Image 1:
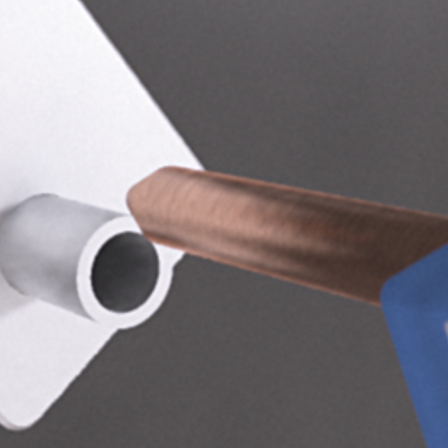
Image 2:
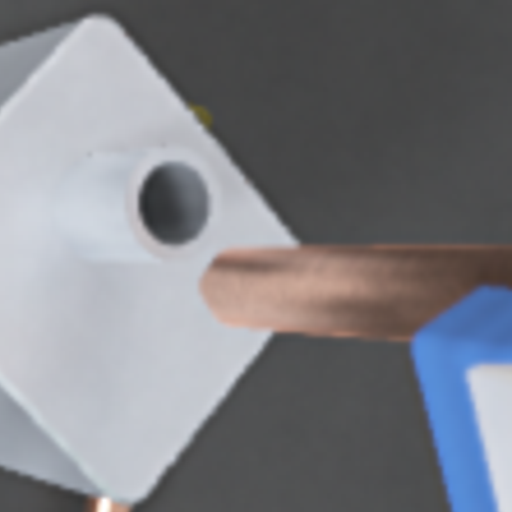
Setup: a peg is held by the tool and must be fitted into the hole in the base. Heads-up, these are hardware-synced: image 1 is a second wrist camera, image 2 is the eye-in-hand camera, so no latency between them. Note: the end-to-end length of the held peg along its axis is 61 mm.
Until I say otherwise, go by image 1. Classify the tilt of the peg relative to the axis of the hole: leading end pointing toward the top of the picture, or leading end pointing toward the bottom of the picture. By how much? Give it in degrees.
0 degrees

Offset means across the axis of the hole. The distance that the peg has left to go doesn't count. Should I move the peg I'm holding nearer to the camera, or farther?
I should move it farther.

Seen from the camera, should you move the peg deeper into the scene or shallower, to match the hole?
Deeper

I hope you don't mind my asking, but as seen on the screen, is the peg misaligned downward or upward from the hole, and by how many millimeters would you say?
Upward, 5.9 mm

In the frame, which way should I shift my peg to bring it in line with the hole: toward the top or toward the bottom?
bottom
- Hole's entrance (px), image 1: (125,272)
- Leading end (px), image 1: (138,198)
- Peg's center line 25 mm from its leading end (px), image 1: (394,257)
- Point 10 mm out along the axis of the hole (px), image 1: (207,299)
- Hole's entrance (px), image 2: (174,203)
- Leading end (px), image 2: (211,285)
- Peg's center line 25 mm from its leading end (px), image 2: (426,294)
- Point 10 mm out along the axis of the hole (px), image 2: (247,199)
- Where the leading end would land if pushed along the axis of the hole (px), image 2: (191,285)
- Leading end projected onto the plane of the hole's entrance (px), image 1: (116,193)
